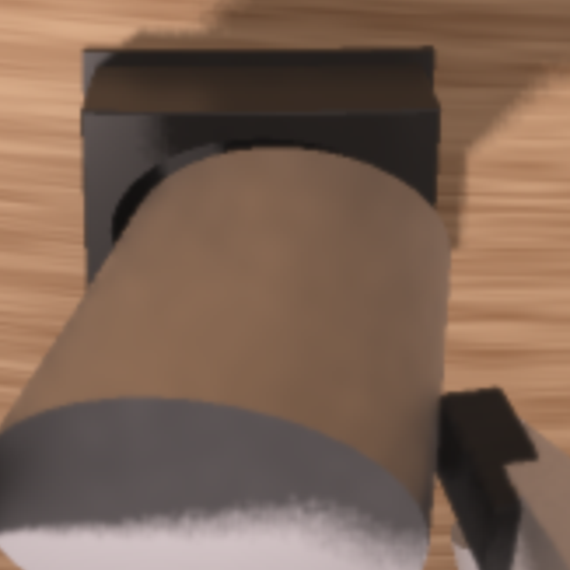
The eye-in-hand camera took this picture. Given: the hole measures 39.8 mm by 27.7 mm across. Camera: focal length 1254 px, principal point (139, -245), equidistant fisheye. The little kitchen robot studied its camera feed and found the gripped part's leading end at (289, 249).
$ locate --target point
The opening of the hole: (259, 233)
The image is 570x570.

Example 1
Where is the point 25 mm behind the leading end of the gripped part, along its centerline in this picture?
(254, 352)
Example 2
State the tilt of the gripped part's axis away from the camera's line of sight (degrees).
28
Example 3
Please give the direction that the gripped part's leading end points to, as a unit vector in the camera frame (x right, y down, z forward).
[0.25, -0.08, 0.96]
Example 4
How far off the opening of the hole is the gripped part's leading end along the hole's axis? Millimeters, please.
13.2 mm
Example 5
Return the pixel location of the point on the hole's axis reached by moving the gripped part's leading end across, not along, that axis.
(261, 278)
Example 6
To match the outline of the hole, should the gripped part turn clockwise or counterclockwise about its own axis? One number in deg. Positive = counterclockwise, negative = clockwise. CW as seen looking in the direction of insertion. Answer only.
0
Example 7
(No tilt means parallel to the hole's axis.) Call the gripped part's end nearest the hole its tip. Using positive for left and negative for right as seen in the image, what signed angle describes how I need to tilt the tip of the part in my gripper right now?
10°
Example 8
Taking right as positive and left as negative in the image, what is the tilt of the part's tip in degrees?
10°
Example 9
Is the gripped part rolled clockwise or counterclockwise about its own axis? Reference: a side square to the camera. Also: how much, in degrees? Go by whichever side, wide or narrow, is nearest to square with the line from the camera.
14 degrees counterclockwise
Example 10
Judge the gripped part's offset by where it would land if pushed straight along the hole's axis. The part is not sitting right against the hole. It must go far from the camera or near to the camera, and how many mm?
Far from the camera, by 3.8 mm.
